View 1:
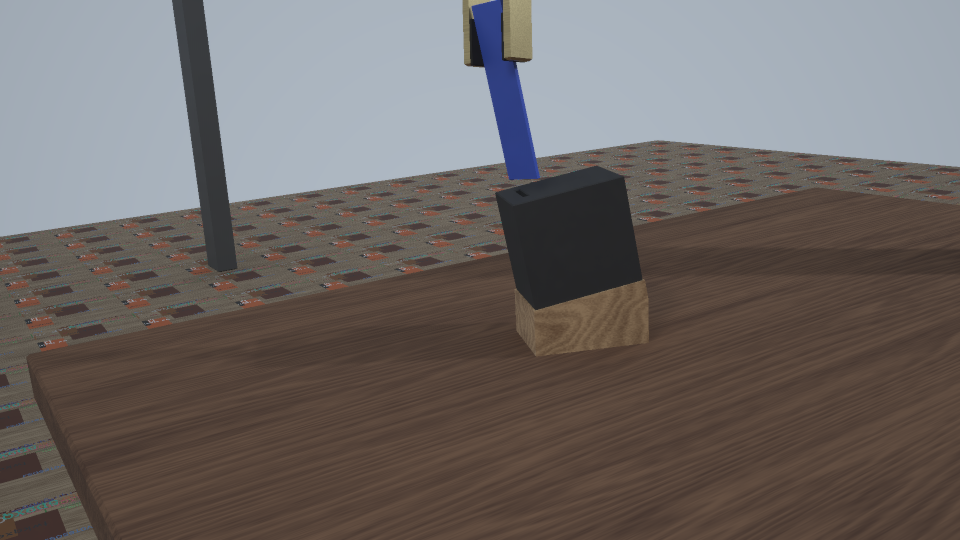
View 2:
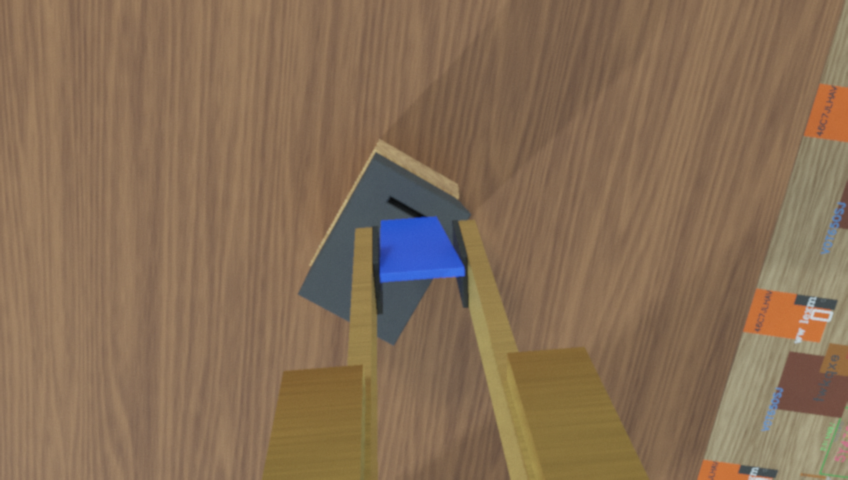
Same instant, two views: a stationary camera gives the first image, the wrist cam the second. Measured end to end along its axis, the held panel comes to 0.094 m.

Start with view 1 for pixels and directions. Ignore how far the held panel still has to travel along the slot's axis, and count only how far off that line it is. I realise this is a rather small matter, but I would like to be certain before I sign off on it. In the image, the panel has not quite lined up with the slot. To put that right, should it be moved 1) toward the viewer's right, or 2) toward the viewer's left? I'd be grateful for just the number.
2
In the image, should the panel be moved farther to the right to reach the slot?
No
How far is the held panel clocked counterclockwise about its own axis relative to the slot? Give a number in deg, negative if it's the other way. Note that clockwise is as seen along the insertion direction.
+34
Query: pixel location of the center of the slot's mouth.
(521, 192)
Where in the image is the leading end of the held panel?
(524, 179)
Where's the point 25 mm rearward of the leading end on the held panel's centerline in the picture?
(514, 134)
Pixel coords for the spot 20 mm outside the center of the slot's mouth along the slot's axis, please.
(514, 157)
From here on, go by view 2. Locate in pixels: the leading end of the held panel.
(408, 221)
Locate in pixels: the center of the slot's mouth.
(413, 212)
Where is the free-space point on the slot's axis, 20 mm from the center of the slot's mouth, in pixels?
(415, 220)
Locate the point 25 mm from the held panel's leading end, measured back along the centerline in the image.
(411, 231)
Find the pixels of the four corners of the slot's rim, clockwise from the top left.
(390, 196), (439, 223), (435, 229), (387, 202)
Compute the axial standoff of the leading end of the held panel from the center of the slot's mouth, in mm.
7
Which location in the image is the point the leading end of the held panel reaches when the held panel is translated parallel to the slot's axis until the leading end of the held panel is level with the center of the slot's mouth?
(408, 218)
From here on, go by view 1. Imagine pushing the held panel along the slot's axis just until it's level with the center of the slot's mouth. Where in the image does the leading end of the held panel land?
(527, 191)
